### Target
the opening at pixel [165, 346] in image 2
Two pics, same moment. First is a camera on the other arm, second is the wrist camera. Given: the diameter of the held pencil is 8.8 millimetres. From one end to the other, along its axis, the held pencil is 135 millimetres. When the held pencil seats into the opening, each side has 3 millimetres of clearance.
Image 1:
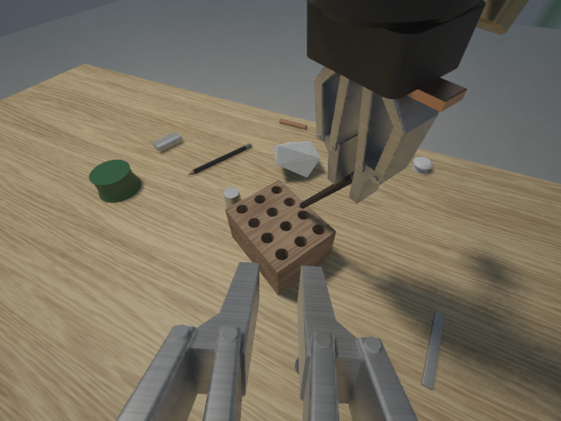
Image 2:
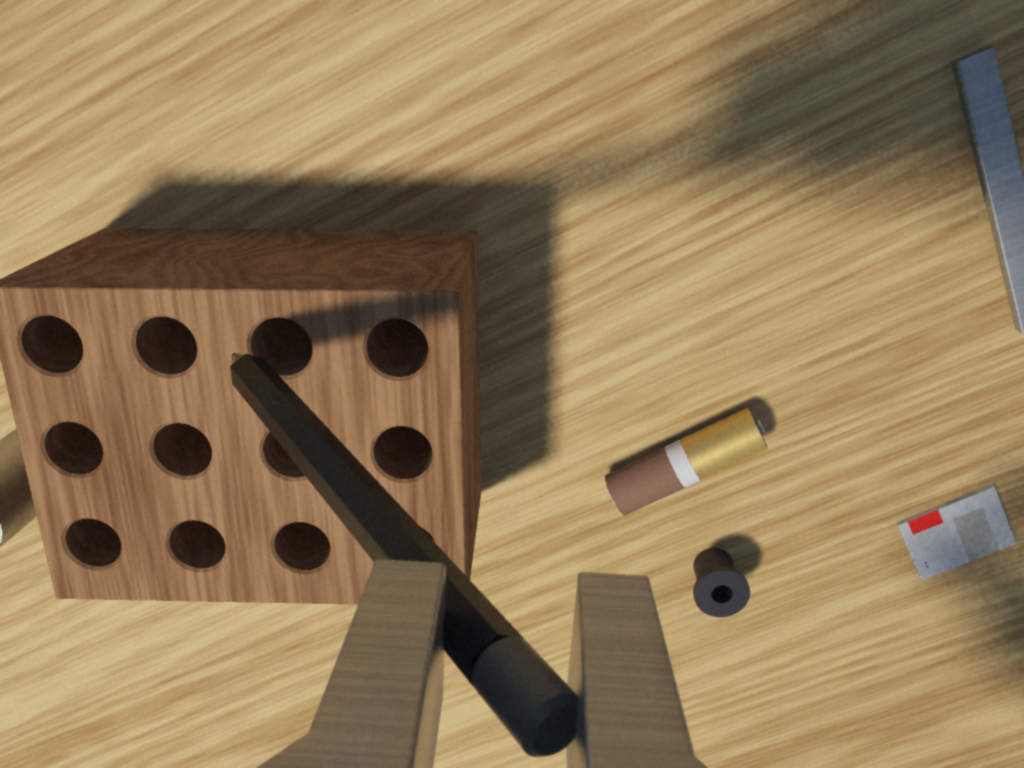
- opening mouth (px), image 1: [289, 201]
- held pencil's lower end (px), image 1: [299, 207]
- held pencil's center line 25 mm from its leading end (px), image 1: [307, 202]
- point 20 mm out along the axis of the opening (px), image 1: [290, 191]
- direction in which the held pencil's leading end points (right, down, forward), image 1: [-0.30, 0.19, 0.93]
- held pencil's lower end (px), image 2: [233, 354]
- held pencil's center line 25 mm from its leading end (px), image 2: [266, 392]
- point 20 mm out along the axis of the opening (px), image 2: [129, 378]
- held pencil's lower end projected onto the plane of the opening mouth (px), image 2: [241, 346]
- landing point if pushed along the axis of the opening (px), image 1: [298, 210]

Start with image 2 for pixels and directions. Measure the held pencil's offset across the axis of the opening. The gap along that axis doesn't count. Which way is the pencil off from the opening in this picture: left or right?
right

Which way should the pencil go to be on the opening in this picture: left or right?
left

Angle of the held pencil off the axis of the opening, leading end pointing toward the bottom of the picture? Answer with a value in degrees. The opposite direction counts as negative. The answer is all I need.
-1

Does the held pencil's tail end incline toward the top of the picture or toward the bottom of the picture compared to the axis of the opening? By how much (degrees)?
1 degree down
